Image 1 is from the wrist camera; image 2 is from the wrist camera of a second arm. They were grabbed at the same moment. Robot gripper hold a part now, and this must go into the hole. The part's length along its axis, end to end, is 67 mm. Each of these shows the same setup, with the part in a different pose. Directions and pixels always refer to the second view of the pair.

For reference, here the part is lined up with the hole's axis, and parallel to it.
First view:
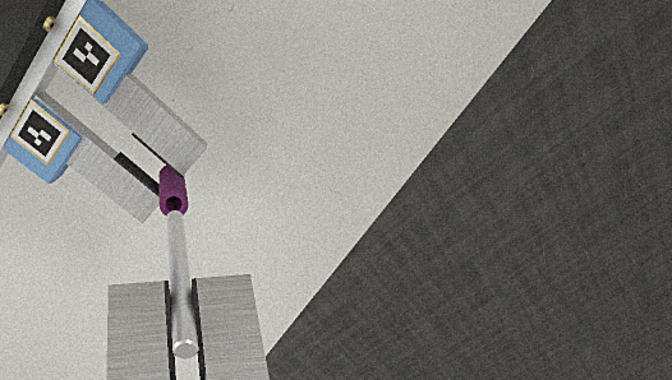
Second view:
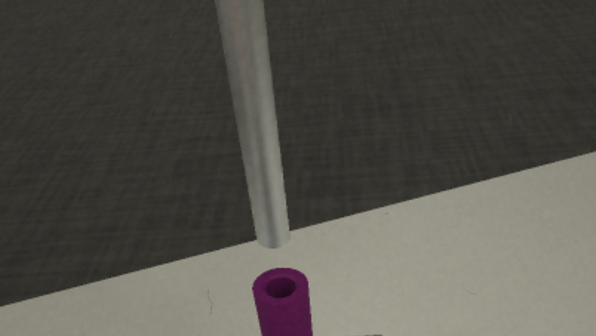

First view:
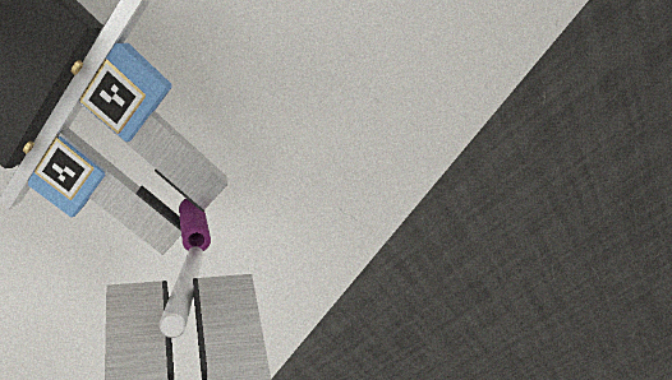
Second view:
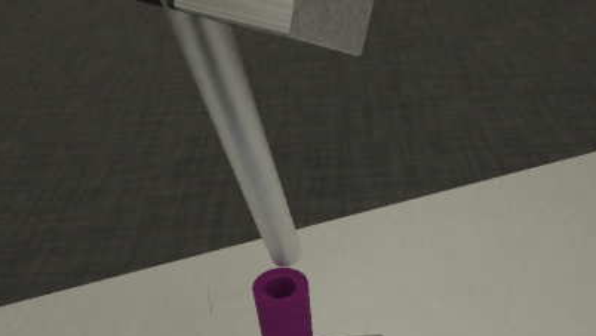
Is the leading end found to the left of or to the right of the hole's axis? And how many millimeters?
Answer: 1.9 mm right
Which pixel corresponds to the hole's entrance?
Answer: (280, 285)
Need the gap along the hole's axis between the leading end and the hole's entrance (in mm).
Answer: 6.6

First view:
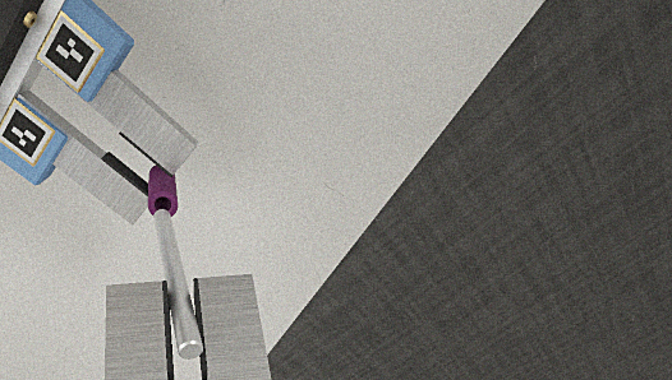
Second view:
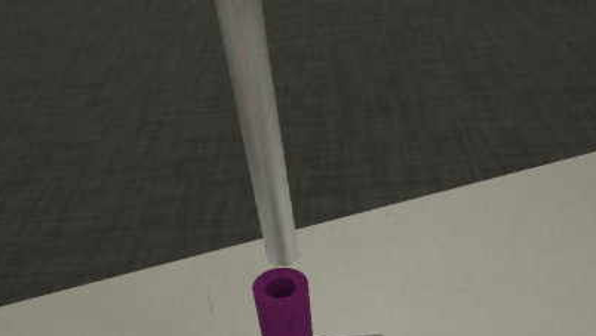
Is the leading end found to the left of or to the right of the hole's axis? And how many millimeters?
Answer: 1.3 mm right
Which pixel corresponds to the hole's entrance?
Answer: (280, 285)
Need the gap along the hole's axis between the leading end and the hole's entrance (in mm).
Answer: 6.1

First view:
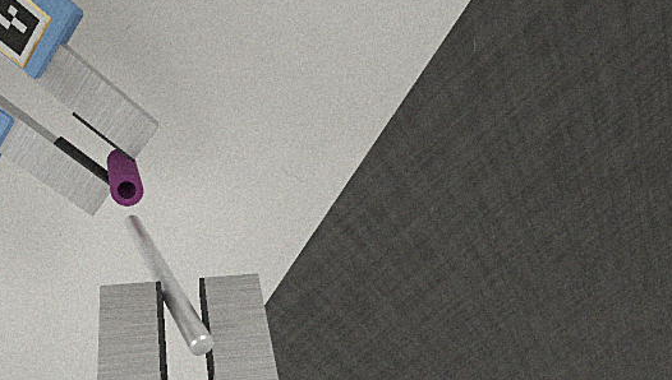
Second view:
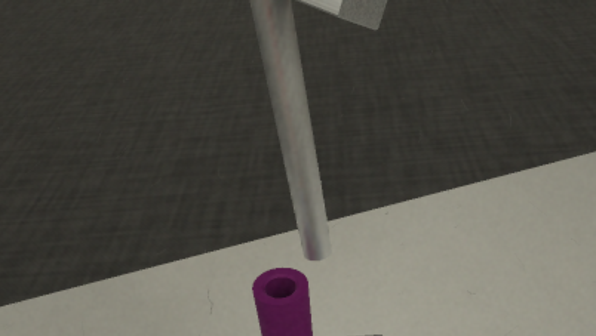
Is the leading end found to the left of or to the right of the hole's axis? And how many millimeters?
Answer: 8.0 mm right
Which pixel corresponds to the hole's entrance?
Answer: (280, 285)
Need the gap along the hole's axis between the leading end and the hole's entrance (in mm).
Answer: 0.5
